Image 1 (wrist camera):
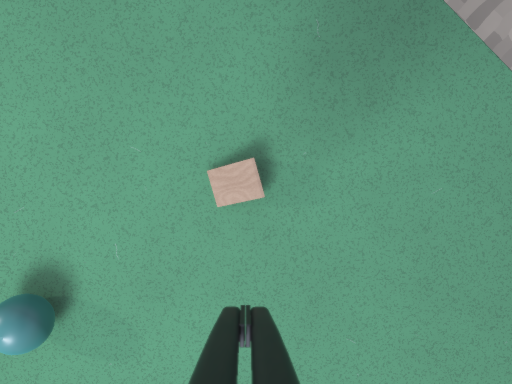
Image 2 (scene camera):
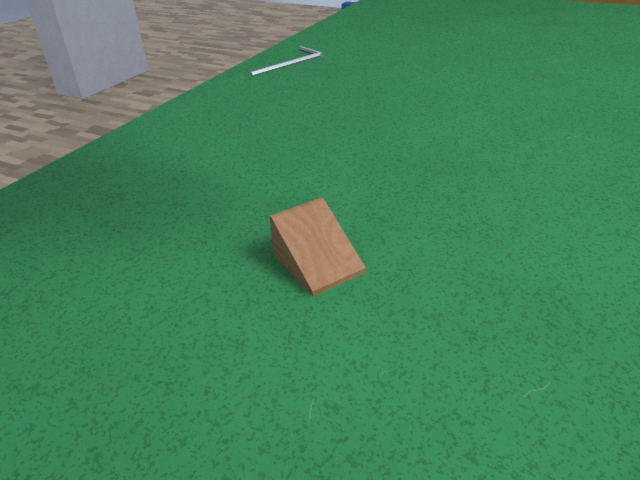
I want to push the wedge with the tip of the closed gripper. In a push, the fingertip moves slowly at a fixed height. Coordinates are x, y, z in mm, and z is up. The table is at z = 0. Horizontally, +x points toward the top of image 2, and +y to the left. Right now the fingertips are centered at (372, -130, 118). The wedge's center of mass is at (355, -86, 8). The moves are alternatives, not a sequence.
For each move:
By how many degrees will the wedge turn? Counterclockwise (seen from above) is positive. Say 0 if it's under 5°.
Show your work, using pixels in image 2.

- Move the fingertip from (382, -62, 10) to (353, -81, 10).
Center of mass: (312, 245)
Path: (265, 208) to (301, 243)
Looking along the push, its line passes 5 mm right of the center of mass.
Pushing on the right turns it counterclockwise.
Answer: 40

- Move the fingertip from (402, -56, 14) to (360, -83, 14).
Center of mass: (312, 245)
Path: (256, 180) to (305, 225)
The line of the push goes through the center of mass.
That leaves almost no lever to turn it.
Answer: 0
